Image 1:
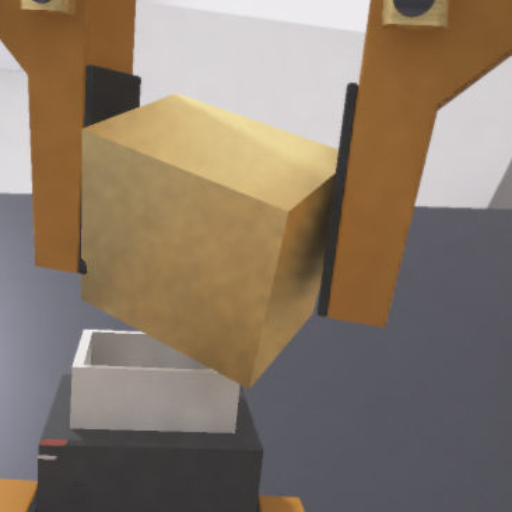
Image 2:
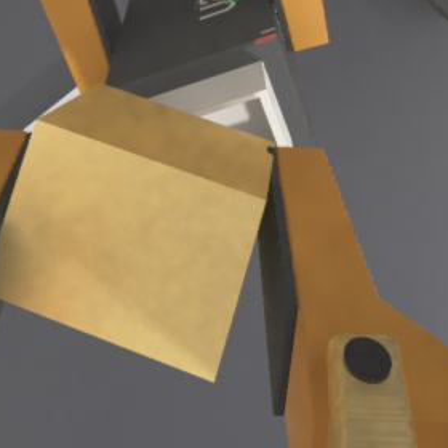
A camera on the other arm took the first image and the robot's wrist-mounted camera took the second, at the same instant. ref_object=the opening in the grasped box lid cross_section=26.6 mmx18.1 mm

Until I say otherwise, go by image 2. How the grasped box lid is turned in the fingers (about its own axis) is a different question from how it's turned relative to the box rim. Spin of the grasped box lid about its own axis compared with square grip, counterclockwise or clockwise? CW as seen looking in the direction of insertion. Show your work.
Across its leading end, its midline runs from (80, 146) to (256, 208)
Square in the fingers, that would run from (76, 167) to (260, 187)
So it's rolled about 13° clockwise
Answer: clockwise
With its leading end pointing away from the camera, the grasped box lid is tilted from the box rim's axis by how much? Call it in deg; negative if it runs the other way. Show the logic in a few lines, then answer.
Leading end at (166, 177)
20 mm back along its center line: (136, 223)
If it were straight, that would be at (157, 277)
The difference has a component of 45.1 px toward the camera
At about 6.72 px/mm, that's 45.1 / 6.72 = 6.7 mm
Its rear end leans asin(6.7 / 20) = 20° that way, so its leading end points away from the camera
Answer: 20
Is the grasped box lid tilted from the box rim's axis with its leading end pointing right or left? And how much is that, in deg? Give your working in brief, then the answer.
Leading end at (166, 177)
20 mm back along its center line: (136, 223)
If it were straight, that would be at (157, 277)
The difference has a component of 22.8 px left
At about 7.85 px/mm, that's 22.8 / 7.85 = 2.9 mm
Its rear end leans asin(2.9 / 20) = 8° that way, so its leading end points right
Answer: 8° right
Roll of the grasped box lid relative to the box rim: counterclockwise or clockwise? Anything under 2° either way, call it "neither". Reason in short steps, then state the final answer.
Across its leading end, its midline runs from (80, 146) to (256, 208)
Matched to the box rim, that would run from (79, 205) to (255, 148)
So it's rolled about 35° clockwise
Answer: clockwise
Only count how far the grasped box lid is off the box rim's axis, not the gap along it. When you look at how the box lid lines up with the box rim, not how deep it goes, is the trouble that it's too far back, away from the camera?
No
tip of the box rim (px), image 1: (157, 350)
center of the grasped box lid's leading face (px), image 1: (199, 308)
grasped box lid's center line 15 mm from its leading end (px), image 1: (211, 224)
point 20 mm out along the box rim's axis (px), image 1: (166, 228)
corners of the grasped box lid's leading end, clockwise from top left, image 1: (81, 300), (162, 245), (312, 315), (248, 390)
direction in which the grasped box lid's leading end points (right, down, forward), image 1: [-0.13, 0.82, 0.56]
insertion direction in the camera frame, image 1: [-0.09, 0.97, 0.22]
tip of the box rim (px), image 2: (211, 154)
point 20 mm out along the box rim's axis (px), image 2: (211, 241)
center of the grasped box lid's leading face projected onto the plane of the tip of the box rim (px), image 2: (170, 143)
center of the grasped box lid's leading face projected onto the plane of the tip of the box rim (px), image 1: (194, 362)
